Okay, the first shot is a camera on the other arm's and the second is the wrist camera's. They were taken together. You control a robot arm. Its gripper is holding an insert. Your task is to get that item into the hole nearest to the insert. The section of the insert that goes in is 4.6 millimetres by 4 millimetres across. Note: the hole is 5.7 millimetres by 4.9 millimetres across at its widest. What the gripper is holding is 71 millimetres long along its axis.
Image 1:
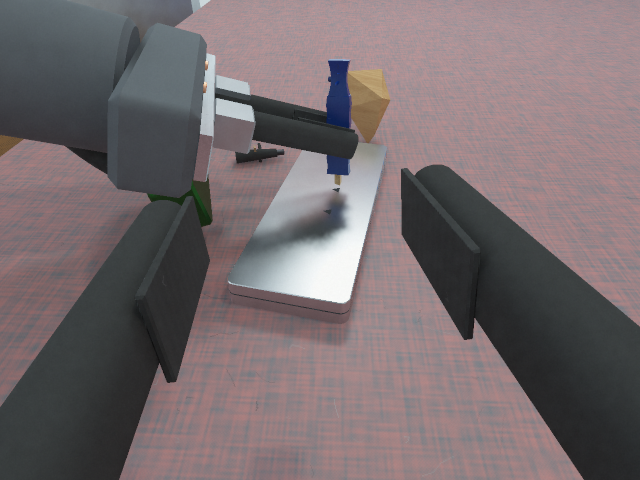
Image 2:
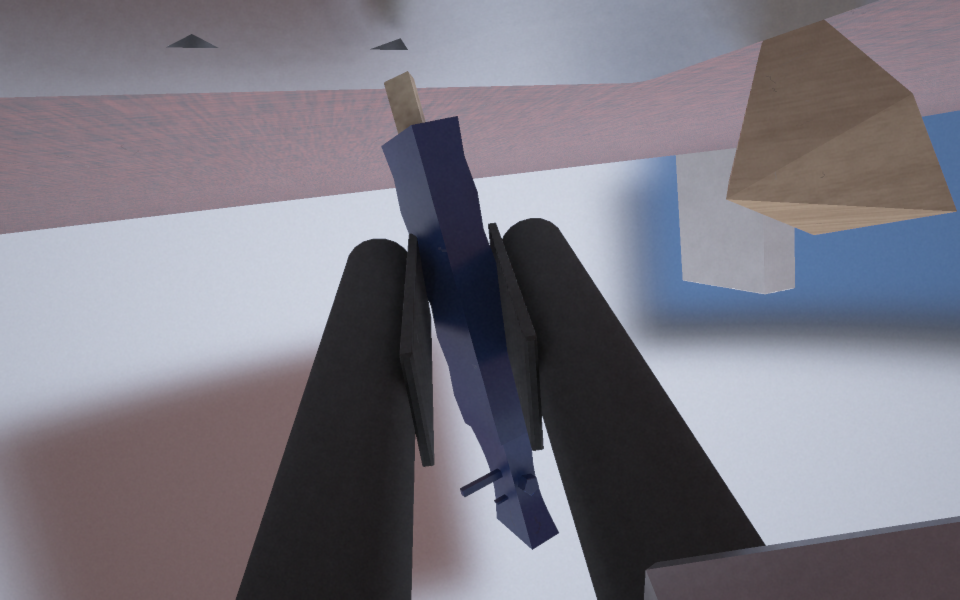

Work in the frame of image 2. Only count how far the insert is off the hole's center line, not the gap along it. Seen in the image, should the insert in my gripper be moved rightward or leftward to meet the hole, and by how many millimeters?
Leftward, 1 mm
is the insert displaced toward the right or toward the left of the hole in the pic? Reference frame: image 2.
toward the right
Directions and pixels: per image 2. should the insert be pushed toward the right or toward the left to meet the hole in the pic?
toward the left
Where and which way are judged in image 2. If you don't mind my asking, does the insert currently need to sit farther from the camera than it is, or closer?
closer
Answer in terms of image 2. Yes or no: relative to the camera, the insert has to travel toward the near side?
Yes
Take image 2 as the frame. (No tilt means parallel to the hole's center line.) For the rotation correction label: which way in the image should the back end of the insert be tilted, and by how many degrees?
Left, 8°
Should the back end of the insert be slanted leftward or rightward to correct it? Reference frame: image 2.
It should be slanted leftward.
